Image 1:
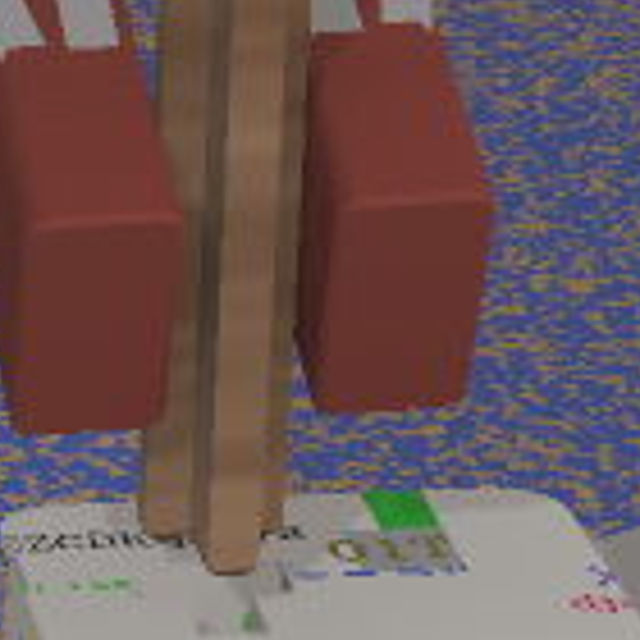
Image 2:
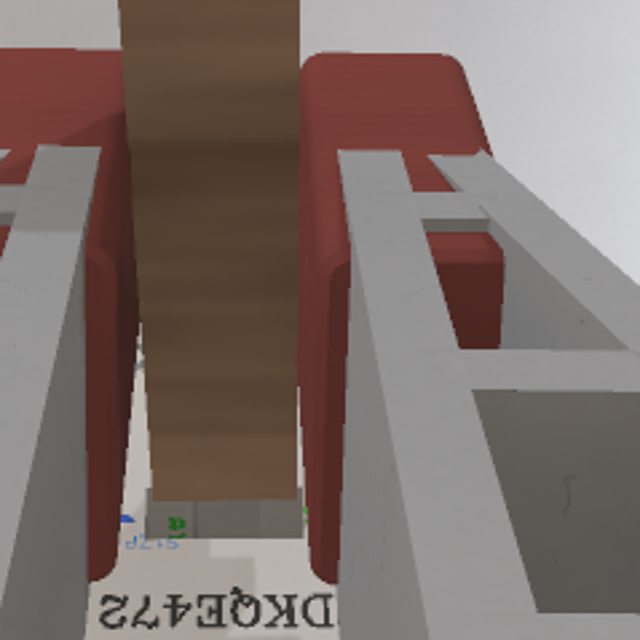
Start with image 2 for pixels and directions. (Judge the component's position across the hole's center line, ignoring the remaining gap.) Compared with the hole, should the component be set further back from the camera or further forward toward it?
Further back
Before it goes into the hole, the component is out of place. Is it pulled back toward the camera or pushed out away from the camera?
Pulled back
